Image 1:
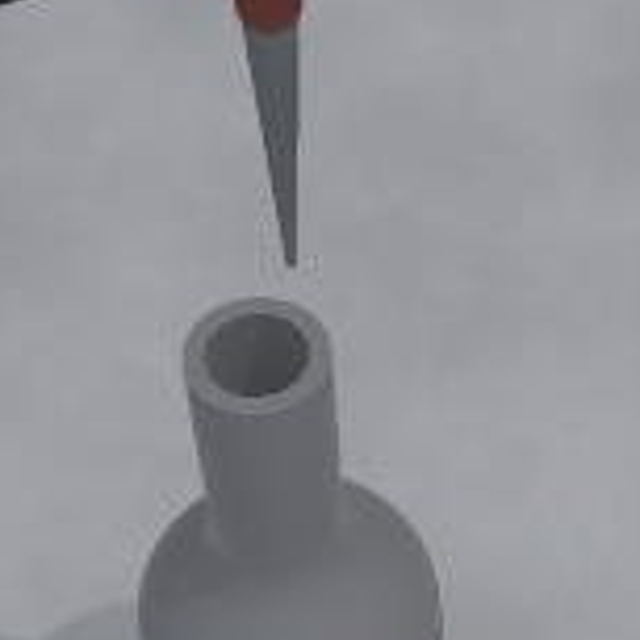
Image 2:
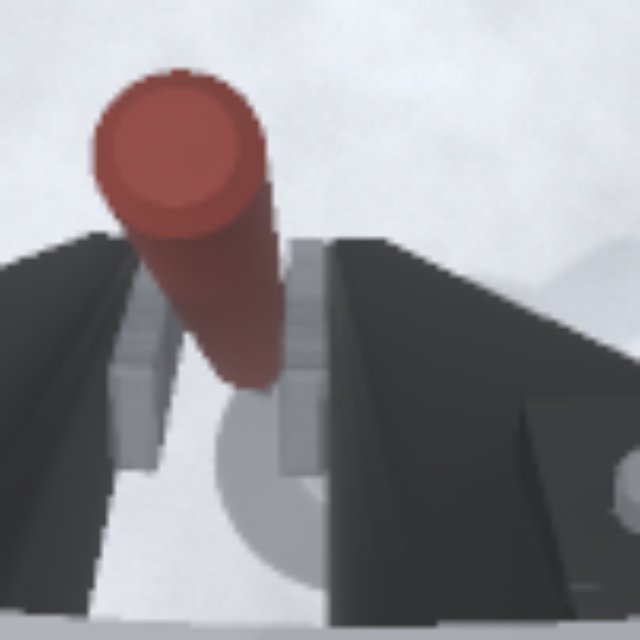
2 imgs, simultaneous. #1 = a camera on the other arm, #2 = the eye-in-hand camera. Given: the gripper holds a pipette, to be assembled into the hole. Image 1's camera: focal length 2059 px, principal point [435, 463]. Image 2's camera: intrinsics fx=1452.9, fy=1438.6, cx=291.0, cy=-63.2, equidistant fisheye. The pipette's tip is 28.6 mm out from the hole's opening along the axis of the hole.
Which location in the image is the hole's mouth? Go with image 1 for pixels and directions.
[256, 354]

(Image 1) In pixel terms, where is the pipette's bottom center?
[291, 264]

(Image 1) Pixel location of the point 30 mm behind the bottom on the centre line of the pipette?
[274, 66]

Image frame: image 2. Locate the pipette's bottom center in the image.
[266, 392]

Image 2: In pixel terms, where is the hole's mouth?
[368, 431]

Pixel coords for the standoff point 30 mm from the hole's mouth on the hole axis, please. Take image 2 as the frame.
[380, 410]

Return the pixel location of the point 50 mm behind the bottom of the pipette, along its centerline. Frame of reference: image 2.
[242, 328]

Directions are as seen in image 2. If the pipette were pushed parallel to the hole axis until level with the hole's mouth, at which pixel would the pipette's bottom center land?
[273, 415]

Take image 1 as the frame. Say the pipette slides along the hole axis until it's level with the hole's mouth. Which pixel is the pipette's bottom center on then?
[306, 416]

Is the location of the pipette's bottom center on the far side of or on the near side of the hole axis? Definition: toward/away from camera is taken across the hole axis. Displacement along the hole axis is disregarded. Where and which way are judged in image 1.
near side

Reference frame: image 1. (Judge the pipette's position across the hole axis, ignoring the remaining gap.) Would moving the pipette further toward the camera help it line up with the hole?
No

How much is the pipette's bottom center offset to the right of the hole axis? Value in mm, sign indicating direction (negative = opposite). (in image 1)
+5.3

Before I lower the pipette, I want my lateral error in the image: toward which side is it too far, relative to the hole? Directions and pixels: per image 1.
The right.

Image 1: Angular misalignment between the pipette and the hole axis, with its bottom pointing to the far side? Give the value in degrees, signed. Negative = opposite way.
0

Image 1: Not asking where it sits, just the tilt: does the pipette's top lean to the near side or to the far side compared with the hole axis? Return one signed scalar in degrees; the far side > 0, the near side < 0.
0

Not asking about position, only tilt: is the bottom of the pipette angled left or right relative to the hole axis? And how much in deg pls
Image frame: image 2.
0°

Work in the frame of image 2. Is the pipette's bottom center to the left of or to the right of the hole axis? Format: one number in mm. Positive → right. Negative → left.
-11.6
